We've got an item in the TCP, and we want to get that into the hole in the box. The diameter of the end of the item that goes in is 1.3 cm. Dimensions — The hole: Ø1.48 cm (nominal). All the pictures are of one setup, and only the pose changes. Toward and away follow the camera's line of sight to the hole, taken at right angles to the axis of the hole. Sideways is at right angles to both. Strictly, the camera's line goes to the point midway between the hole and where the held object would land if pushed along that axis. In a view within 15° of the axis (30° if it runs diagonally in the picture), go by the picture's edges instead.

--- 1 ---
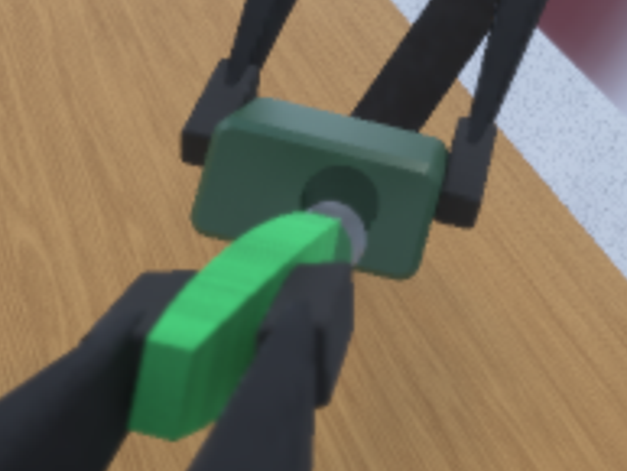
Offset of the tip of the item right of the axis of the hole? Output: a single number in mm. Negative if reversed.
+1.7

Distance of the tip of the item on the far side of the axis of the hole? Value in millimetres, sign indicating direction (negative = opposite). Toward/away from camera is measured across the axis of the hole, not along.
+2.2
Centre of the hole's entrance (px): (339, 204)

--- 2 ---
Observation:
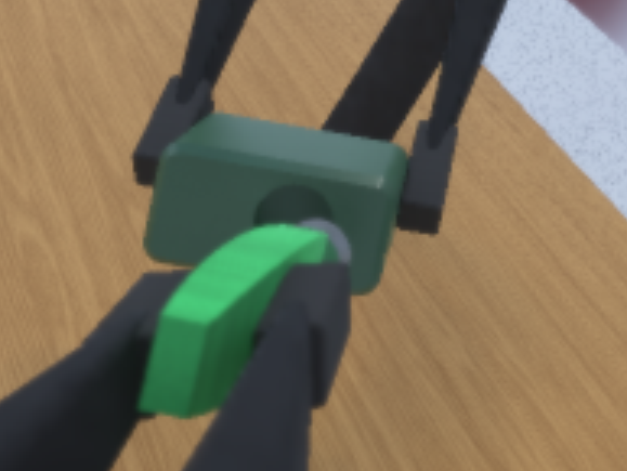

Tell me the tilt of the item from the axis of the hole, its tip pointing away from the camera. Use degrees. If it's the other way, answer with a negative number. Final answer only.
+6

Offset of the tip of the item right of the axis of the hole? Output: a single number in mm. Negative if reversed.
+6.3
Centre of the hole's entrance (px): (293, 223)

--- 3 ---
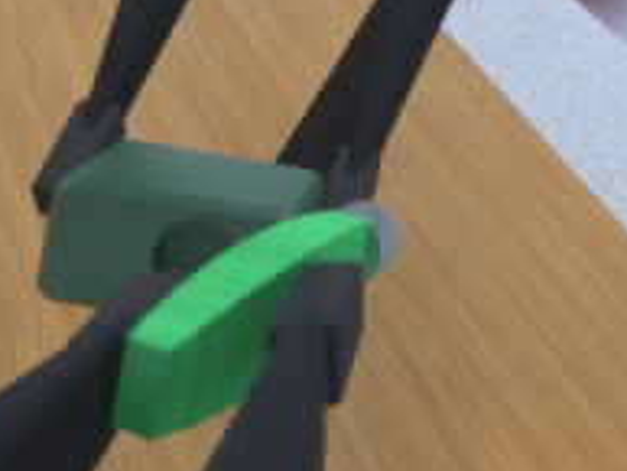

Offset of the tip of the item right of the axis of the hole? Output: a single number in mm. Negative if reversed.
+24.3

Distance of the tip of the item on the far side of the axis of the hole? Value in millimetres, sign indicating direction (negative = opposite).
-19.6
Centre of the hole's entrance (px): (194, 260)

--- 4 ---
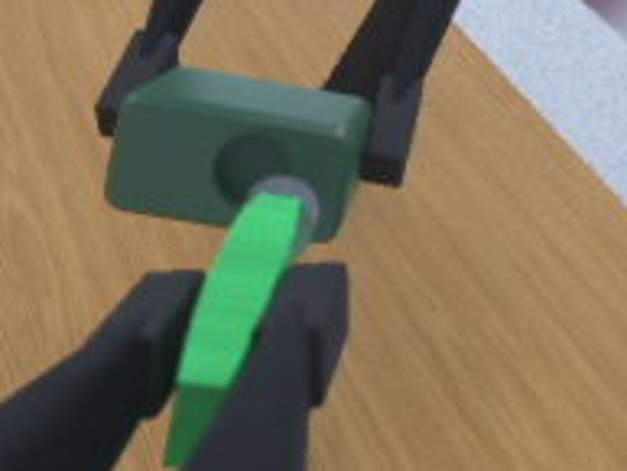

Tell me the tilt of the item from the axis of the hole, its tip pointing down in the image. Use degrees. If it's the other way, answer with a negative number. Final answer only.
-5

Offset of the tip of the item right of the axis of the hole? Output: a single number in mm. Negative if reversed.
+7.6

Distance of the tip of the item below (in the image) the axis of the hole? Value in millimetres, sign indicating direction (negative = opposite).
+3.7
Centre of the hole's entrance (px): (253, 171)

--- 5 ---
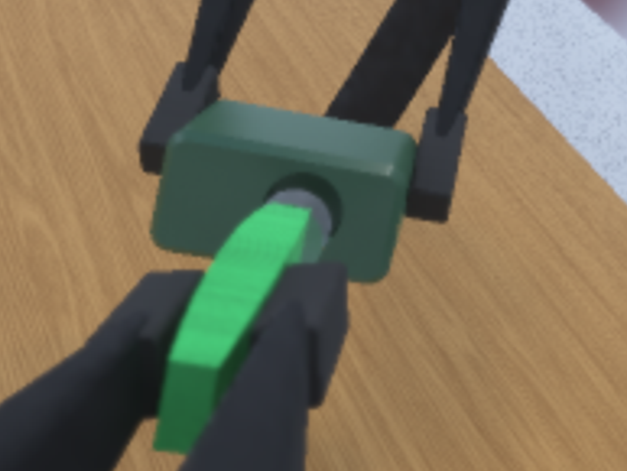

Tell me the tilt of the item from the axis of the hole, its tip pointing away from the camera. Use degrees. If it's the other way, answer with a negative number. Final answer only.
0

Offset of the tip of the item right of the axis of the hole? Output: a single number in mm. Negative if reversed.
0.0

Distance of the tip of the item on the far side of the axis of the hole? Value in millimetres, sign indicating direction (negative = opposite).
0.0
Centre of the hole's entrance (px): (302, 211)

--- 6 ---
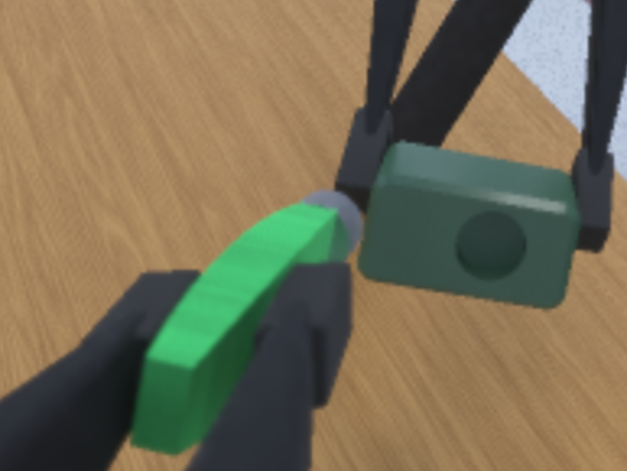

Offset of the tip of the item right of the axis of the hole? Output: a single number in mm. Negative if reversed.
-31.4

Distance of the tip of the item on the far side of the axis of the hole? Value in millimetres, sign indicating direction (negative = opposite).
-8.1
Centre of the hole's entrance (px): (490, 245)
